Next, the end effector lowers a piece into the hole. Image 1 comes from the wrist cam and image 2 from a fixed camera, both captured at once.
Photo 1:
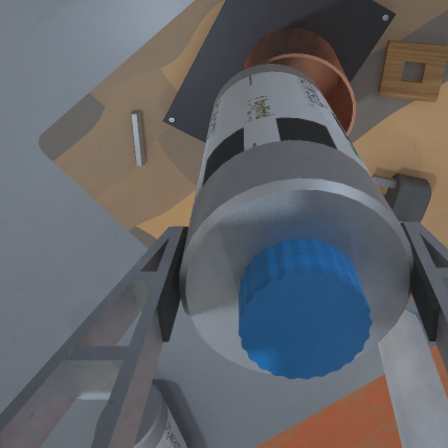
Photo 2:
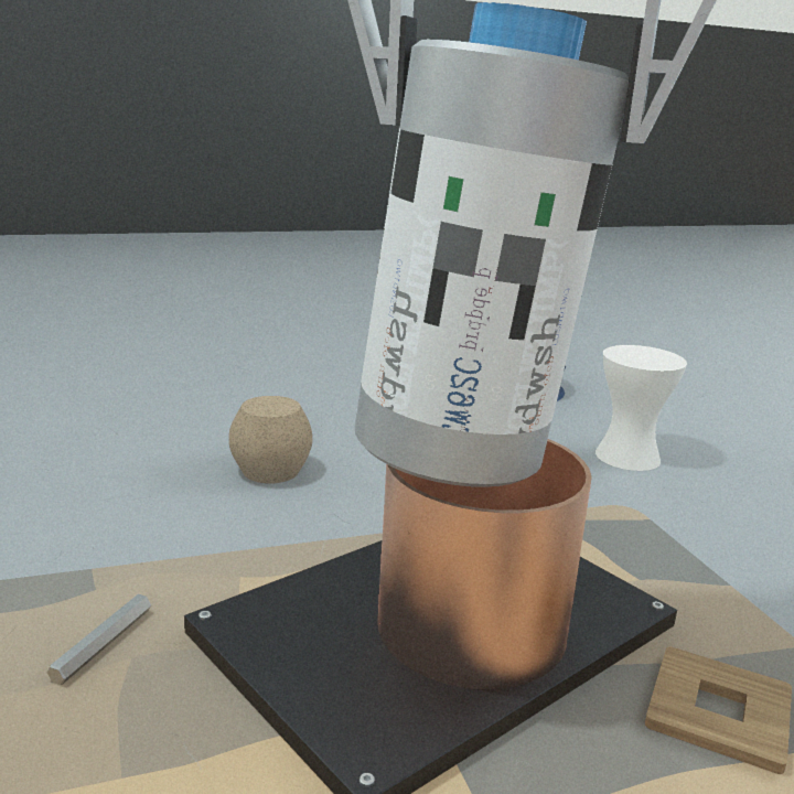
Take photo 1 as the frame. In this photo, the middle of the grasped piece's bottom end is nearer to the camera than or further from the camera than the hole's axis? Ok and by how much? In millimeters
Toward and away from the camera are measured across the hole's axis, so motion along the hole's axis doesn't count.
1.9 mm further
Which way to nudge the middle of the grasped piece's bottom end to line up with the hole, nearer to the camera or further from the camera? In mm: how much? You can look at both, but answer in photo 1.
1.9 mm nearer
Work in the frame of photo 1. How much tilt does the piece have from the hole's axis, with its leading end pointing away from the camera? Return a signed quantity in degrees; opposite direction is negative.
3
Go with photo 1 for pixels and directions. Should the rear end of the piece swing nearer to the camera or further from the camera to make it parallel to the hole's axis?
further
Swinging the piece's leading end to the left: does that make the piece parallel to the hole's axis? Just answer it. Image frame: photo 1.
no
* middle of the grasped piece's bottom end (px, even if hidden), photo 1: [269, 118]
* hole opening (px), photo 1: [294, 111]
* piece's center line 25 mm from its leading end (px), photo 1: [272, 136]
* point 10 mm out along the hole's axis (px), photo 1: [295, 119]
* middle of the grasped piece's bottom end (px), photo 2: [447, 446]
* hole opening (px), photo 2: [488, 463]
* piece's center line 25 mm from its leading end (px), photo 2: [460, 377]
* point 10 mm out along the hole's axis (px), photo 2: [491, 436]
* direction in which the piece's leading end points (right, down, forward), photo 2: [-0.16, 0.93, 0.33]
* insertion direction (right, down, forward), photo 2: [-0.05, 0.93, 0.35]
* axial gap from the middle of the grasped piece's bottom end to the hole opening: 4.3 mm
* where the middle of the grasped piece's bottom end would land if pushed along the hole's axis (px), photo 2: [446, 458]
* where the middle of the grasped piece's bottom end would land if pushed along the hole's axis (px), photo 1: [269, 115]
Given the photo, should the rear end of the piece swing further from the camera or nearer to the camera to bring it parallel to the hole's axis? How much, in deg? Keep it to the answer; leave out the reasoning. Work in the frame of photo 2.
2 degrees nearer
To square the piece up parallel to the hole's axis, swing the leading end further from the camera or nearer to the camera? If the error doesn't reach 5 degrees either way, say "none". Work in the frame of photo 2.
none
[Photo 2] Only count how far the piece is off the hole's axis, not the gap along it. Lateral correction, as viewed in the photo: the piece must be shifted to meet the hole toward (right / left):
Right
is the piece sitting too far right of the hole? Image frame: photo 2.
no
